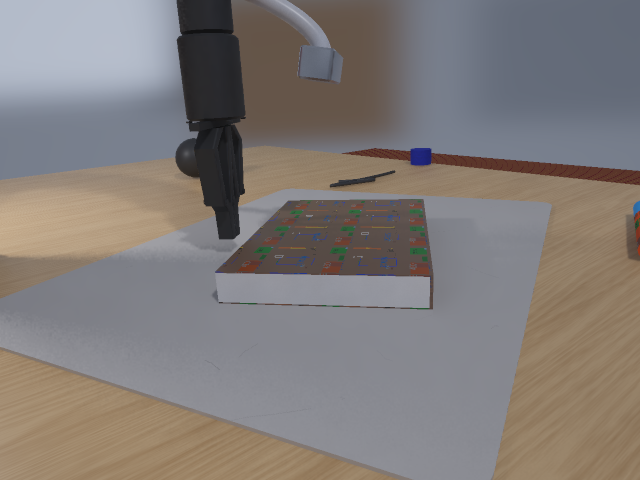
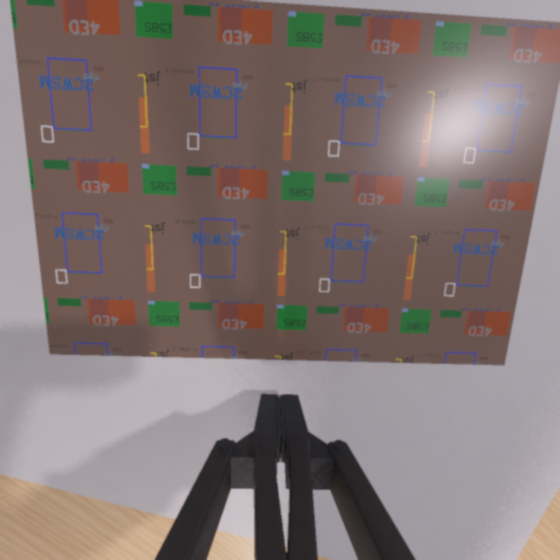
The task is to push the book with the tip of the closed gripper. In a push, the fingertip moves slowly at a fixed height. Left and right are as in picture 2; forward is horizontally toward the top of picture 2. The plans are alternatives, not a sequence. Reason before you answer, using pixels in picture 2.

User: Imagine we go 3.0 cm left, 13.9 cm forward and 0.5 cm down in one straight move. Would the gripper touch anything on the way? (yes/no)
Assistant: Path of the gripper's tip: (279, 405) to (211, 115)
Height above the table: 1.5 cm to 1.0 cm
After 2.4 cm, a finger hits the book at (268, 351).
Answer: yes

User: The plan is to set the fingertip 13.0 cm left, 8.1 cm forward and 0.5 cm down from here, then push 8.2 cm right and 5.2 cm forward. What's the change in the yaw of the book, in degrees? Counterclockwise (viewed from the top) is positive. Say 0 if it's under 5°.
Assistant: Center of mass: (288, 204)
Path: (2, 246) to (171, 128)
Looking along the push, its line passes 5.5 cm left of the center of mass.
Pushing on the left turns it clockwise.
Answer: -17

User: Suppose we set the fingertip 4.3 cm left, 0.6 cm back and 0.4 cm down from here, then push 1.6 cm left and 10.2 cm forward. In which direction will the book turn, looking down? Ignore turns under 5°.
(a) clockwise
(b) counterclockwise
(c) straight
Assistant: Center of mass: (288, 204)
Path: (198, 413) to (152, 216)
Looking along the push, its line passes 6.4 cm left of the center of mass.
Pushing on the left turns it clockwise.
Answer: a
